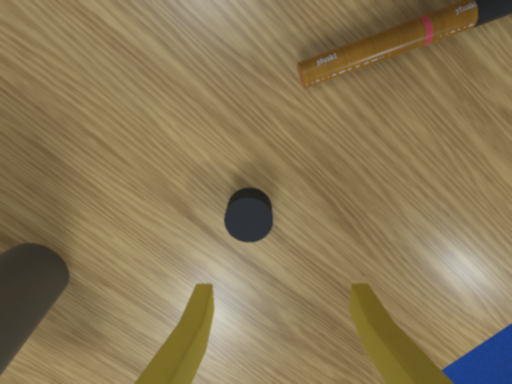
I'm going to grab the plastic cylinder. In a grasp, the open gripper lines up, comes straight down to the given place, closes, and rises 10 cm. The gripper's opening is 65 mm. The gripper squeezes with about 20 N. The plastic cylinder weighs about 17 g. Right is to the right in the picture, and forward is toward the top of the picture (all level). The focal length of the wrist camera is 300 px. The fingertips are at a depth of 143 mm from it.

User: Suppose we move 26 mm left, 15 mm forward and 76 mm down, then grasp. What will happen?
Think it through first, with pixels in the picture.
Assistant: Open fingertips: [191, 208] and [284, 207]
Their height above the table: 11 mm
Way in: clear.
The fingers overlap it by 11 mm from their tips.
Width at the pads: 33 mm
Once gripped, the pads press on it head-on.
Weight: about 17 g
Center of mass: [249, 214], 5 mm horizontally from the middle of where it's gripped
The pads can hold that.
Answer: It's held firmly, and lifts cleanly.

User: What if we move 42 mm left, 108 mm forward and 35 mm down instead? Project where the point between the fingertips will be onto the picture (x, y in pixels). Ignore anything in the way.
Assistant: [193, 58]

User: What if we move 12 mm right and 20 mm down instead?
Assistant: [301, 273]

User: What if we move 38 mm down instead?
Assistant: [277, 255]

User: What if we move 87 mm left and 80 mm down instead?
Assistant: [155, 224]

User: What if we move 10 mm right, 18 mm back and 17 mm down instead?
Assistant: [297, 304]

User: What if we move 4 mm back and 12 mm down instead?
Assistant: [279, 288]

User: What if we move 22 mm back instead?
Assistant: [280, 333]
